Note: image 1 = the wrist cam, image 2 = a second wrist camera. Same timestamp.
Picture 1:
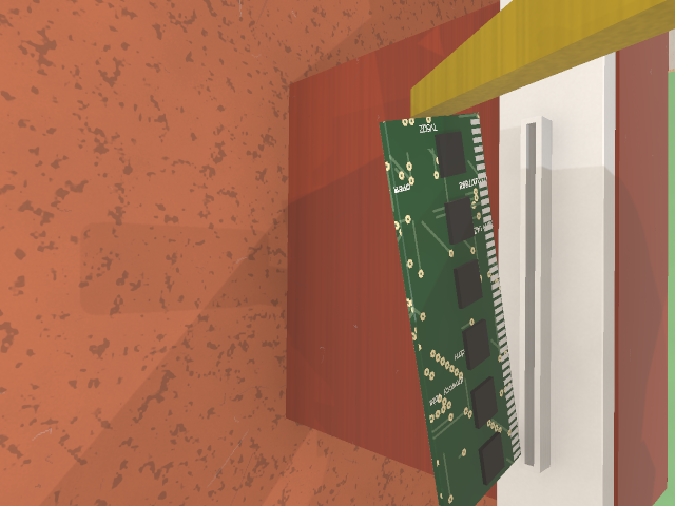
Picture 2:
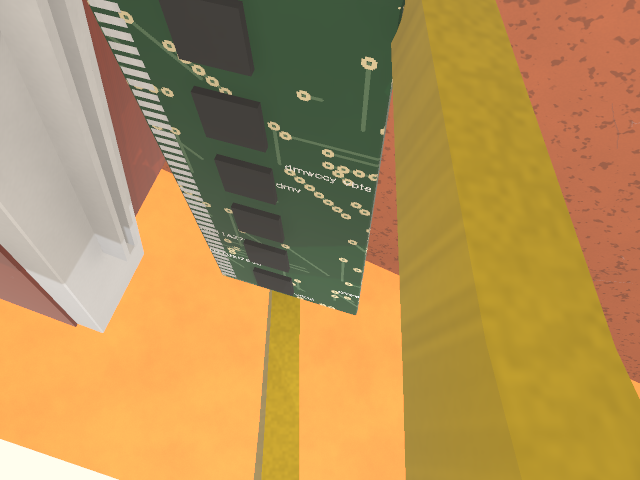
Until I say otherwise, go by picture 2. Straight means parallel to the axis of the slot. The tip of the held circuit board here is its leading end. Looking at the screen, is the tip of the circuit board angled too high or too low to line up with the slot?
Too low
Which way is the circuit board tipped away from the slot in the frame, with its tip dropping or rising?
dropping
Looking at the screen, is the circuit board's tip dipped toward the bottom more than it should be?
Yes
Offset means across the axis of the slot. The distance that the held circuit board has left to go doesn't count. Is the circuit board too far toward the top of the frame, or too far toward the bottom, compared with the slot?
Too far toward the top
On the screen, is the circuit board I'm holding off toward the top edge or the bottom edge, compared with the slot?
top
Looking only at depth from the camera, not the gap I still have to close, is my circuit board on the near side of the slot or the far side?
It's on the far side.
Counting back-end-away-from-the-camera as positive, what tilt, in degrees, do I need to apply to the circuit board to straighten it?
13 degrees
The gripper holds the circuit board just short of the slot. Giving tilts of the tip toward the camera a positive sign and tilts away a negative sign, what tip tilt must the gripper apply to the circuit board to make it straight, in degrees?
+13°
